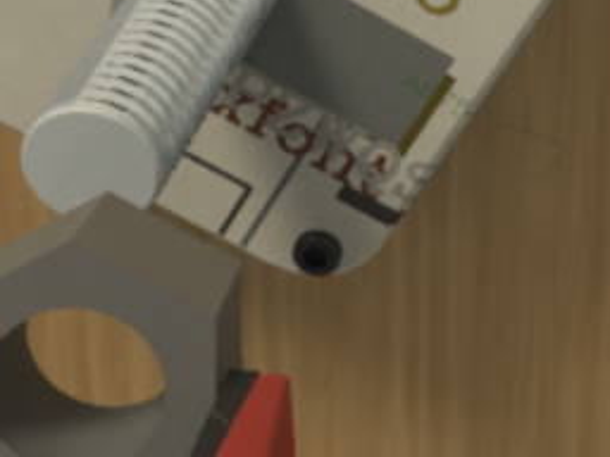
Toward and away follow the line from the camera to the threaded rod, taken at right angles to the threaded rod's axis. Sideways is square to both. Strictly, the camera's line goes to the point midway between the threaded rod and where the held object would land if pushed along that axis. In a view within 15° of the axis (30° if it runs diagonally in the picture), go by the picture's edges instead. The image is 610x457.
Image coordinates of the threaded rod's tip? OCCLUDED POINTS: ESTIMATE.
(89, 169)
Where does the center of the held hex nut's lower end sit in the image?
(111, 330)
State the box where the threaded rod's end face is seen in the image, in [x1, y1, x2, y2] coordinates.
[19, 108, 160, 227]
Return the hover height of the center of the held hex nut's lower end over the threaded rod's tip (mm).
15.4
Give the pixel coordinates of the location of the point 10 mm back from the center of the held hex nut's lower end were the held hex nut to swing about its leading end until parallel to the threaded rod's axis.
(60, 420)
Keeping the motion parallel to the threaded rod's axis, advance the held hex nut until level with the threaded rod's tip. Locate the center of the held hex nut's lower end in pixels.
(178, 212)
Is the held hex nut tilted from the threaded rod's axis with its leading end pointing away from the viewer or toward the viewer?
away
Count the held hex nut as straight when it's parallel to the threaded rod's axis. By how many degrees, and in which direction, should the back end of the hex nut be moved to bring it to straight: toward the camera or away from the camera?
15°, away from the camera
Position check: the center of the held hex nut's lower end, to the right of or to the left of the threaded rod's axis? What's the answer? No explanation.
right
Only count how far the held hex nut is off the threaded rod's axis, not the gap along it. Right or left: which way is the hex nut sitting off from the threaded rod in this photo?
right
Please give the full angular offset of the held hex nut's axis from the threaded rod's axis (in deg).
16
